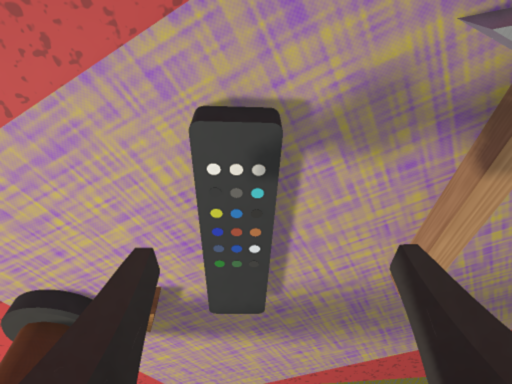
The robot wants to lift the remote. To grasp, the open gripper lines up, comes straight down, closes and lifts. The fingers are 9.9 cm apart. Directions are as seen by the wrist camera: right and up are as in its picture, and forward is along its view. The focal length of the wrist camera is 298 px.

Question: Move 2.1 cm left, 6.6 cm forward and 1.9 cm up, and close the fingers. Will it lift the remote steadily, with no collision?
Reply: Yes.

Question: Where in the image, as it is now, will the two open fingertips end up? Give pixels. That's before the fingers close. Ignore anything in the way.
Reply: (157, 205) and (312, 204)

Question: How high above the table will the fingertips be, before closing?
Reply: 0.7 cm
